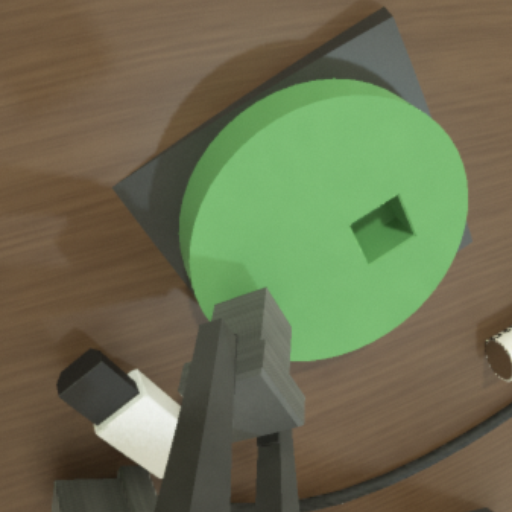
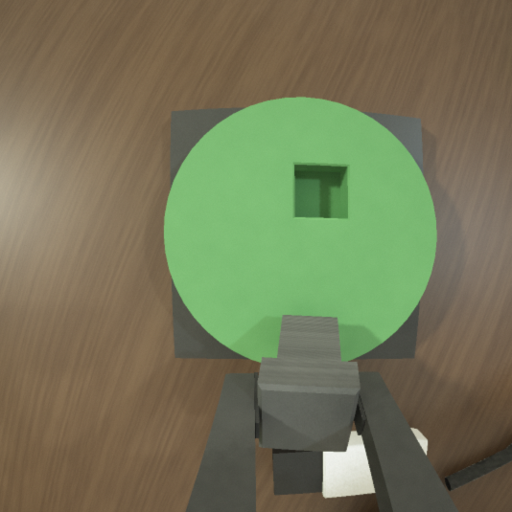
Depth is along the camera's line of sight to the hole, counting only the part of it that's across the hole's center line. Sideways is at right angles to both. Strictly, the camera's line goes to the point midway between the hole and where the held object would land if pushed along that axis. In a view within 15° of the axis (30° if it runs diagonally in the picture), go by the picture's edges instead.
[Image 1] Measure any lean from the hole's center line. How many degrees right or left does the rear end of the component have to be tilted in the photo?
21° right.

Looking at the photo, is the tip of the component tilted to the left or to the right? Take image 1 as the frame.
To the right.

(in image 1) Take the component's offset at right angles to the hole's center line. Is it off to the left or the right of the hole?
left
